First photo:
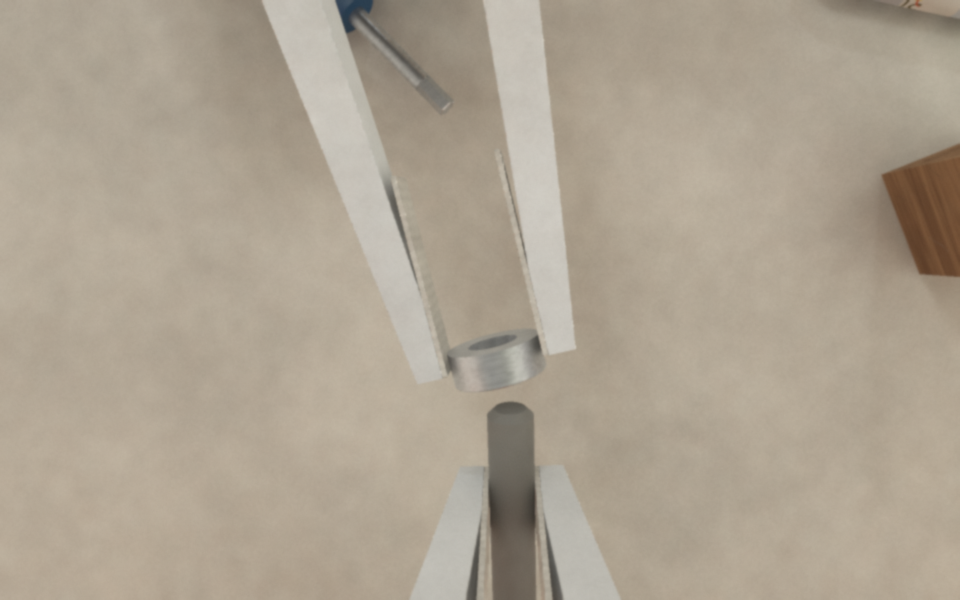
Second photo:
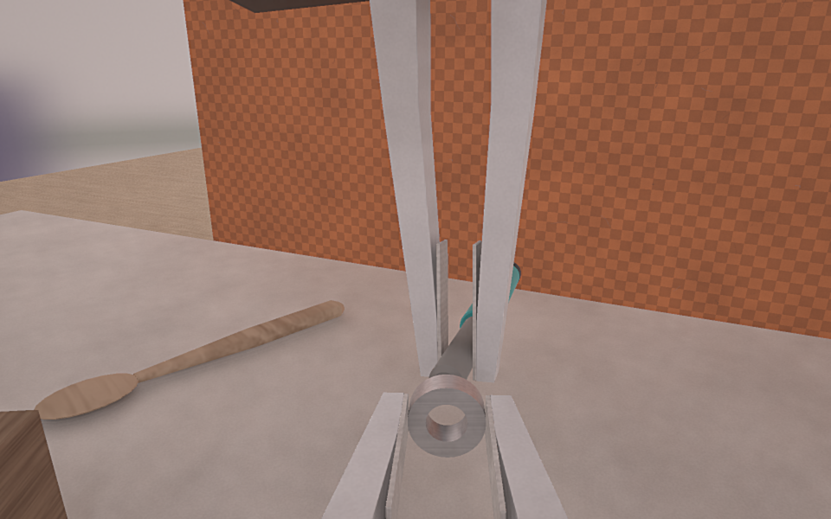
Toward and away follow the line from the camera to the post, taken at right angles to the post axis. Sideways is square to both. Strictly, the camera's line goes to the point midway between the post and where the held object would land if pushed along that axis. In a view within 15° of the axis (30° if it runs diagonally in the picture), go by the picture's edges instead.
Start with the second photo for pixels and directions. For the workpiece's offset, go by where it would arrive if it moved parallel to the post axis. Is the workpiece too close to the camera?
No.
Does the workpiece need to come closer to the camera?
Yes.
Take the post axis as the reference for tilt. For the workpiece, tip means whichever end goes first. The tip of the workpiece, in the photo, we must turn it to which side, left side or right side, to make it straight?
right
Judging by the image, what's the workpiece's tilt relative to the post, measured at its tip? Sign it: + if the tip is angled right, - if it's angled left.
-14°
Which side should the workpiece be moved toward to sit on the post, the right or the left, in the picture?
left
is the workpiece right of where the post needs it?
yes
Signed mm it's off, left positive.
-3.3 mm
